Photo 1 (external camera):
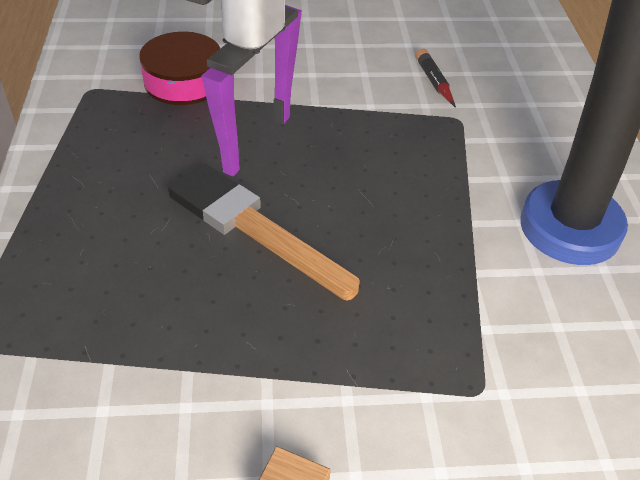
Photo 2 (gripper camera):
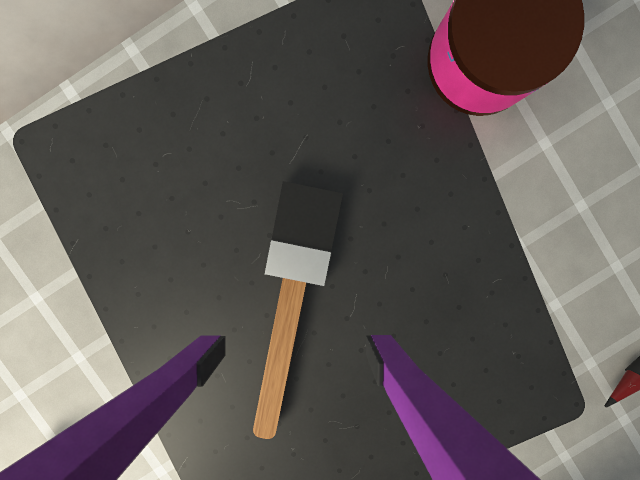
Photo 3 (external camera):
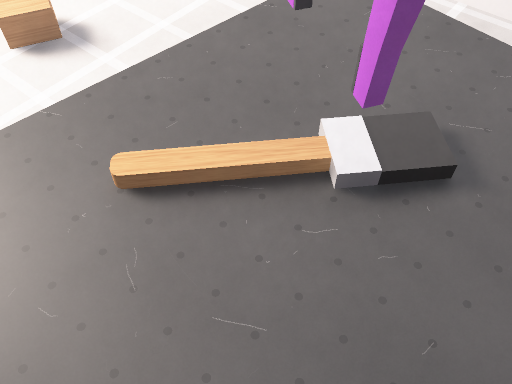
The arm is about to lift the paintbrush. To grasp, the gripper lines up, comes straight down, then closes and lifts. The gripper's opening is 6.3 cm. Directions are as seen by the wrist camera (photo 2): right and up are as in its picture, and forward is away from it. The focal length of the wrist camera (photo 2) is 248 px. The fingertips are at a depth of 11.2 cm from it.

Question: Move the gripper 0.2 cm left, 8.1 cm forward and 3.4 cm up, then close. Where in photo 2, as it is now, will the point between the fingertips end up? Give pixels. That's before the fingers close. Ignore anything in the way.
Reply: (303, 257)

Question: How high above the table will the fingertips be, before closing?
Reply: 0.7 cm

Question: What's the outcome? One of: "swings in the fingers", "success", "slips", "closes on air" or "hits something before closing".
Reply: success

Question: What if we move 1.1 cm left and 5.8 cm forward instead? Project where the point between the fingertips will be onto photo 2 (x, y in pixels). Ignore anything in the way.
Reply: (288, 309)

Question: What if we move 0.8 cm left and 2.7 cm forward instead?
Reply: (285, 324)

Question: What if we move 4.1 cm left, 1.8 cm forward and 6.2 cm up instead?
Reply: (221, 211)

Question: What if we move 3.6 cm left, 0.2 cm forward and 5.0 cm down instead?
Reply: (217, 452)
